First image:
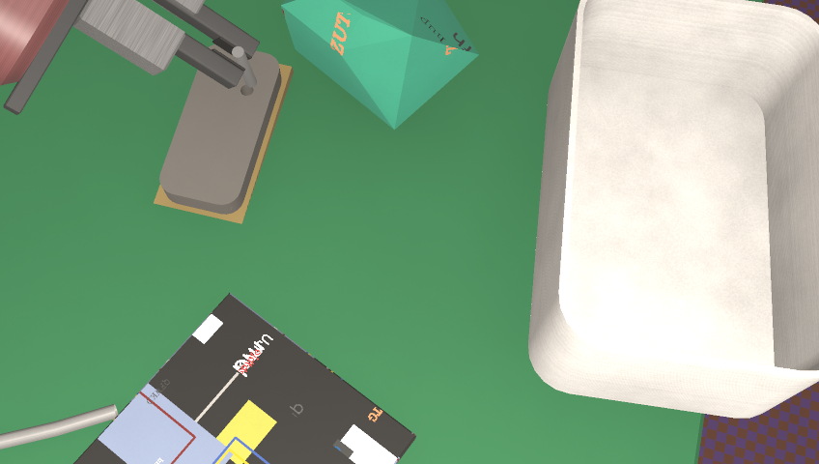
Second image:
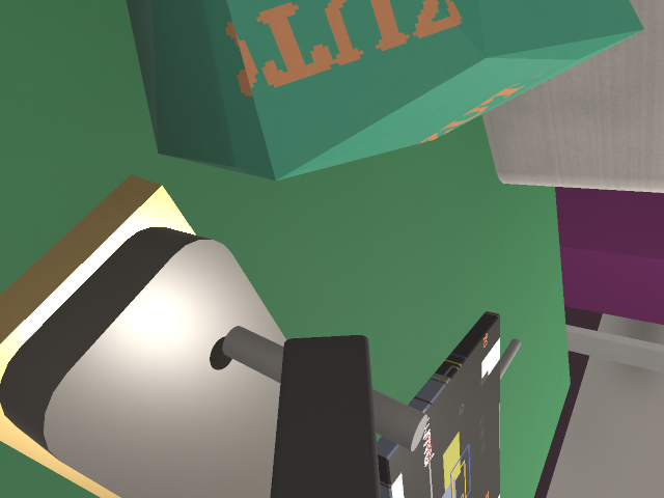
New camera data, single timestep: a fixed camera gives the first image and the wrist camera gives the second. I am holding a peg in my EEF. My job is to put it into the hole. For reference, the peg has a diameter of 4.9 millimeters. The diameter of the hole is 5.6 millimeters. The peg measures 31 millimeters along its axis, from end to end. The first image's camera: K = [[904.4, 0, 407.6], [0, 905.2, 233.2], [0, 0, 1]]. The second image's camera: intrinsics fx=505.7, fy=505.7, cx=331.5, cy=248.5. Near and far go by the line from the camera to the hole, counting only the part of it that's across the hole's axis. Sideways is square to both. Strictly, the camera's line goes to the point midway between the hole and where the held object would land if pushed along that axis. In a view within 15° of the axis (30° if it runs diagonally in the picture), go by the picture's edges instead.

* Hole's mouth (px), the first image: (247,90)
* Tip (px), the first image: (251,82)
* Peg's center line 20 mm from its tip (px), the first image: (243,63)
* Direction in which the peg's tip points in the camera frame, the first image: [0.00, 0.23, 0.97]
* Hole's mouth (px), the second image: (223,353)
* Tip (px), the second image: (233,340)
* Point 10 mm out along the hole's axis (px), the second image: (270,373)
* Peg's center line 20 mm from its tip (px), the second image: (344,395)
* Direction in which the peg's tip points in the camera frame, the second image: [-0.84, -0.29, 0.46]
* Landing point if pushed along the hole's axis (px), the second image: (221,335)
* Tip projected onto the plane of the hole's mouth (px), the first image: (252,85)
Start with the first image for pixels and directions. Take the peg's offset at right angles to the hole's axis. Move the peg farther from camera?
No
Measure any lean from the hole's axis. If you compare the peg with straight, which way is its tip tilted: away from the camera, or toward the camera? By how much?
Away from the camera, 6 degrees
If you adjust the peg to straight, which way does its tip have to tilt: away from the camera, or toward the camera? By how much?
Toward the camera, 6 degrees
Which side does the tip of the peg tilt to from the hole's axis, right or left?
Right
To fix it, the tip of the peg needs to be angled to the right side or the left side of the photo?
It needs to be angled to the left side.
